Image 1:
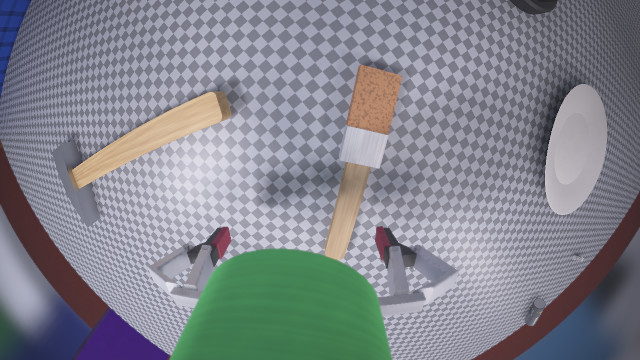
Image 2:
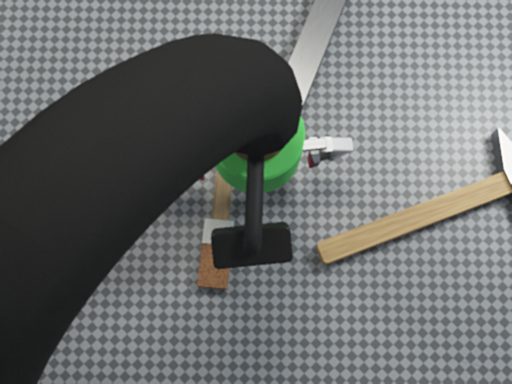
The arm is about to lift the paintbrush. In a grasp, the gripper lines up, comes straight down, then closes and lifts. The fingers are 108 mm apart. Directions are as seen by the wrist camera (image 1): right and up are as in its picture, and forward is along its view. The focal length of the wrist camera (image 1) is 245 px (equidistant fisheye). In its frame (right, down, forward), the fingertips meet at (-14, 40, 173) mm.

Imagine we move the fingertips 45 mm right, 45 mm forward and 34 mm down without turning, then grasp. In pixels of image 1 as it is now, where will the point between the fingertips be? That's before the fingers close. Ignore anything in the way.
(354, 259)

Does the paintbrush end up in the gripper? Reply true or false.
false
